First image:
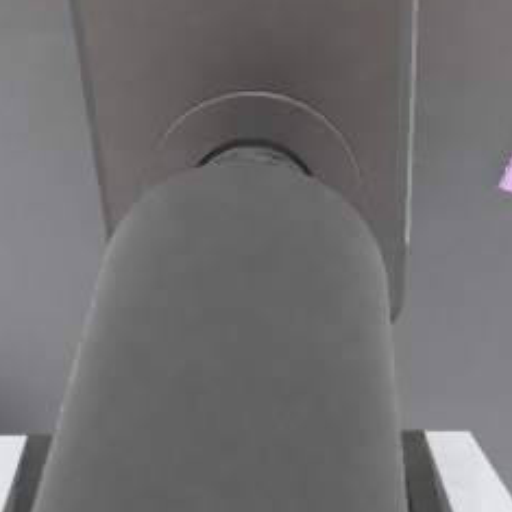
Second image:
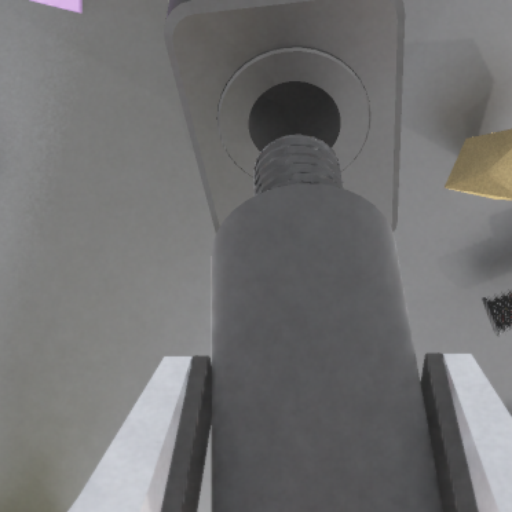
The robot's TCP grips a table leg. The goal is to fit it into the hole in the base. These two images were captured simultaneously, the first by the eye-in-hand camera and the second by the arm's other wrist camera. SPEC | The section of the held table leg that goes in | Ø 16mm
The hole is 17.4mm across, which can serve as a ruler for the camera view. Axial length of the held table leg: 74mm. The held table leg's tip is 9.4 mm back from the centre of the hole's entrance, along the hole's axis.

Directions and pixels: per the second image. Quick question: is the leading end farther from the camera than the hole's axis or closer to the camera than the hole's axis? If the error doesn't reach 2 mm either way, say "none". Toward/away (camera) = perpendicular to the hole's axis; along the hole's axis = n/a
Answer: farther
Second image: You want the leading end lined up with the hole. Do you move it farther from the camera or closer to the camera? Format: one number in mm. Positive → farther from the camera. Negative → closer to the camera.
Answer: -3
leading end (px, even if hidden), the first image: (251, 207)
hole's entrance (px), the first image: (251, 202)
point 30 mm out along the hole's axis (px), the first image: (240, 316)
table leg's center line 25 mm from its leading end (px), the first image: (242, 307)
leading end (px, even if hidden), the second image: (296, 170)
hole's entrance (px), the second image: (294, 125)
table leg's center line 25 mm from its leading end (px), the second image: (305, 266)
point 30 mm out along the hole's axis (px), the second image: (305, 230)
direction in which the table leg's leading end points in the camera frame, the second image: [-0.07, -0.77, 0.64]
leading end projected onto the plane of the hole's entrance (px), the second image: (293, 141)
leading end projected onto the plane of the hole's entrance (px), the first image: (254, 178)
